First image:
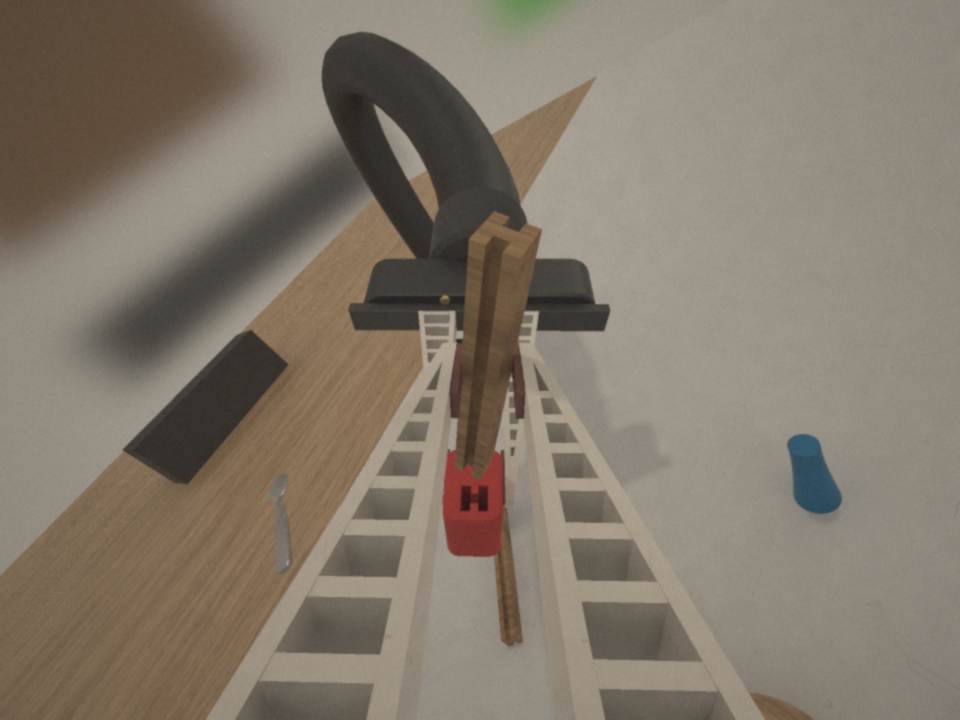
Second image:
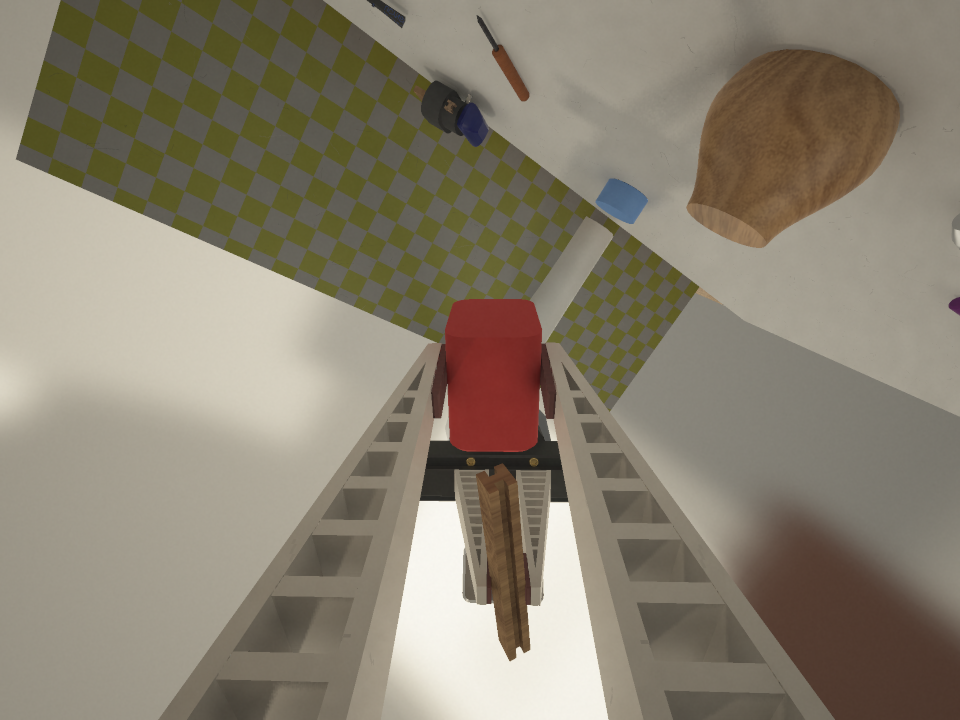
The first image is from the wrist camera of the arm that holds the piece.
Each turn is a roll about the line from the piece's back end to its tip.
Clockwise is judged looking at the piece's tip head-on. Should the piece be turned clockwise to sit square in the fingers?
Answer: yes

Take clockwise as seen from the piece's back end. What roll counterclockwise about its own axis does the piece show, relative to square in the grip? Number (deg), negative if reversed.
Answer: -27

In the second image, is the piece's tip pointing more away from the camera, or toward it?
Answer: toward

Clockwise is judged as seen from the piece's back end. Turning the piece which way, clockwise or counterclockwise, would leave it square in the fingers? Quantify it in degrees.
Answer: counterclockwise, 27°

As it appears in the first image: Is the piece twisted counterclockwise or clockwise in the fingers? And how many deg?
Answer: clockwise, 27°

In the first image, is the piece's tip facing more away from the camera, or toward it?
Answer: away
